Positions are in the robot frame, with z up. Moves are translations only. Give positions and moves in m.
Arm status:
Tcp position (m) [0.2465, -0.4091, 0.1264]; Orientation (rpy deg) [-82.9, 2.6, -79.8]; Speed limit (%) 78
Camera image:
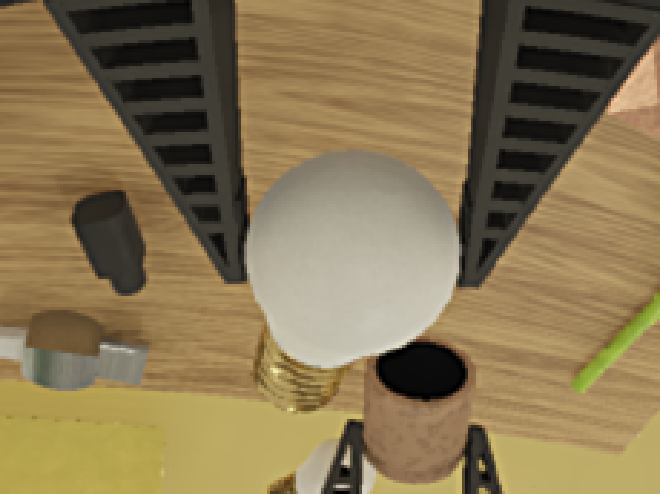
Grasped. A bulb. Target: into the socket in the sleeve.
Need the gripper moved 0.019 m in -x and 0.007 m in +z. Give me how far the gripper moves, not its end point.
[-0.0190, 0.0000, 0.0070]
